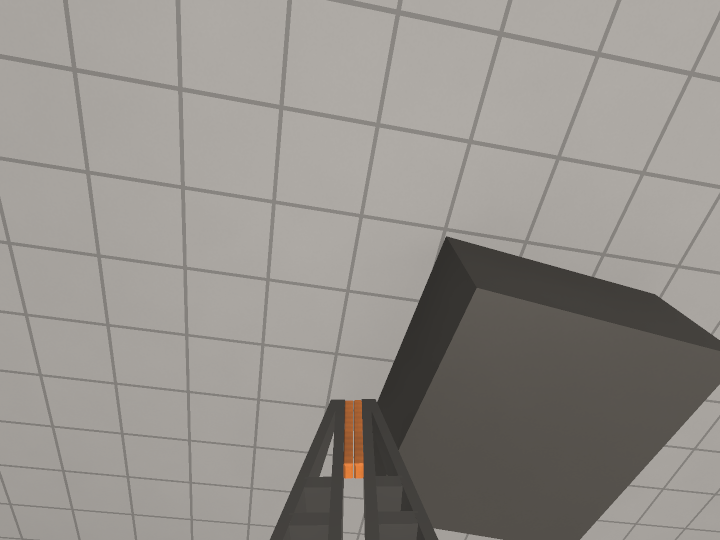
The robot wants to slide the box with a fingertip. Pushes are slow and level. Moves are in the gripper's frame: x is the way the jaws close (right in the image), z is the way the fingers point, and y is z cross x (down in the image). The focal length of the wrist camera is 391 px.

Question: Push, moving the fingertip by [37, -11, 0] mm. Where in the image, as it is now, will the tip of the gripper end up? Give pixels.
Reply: [475, 376]

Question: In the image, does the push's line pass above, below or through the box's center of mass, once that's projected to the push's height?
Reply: Above it

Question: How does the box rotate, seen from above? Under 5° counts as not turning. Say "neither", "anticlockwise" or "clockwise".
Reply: clockwise

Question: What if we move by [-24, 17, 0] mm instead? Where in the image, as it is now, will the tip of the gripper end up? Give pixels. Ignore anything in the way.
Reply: [281, 444]
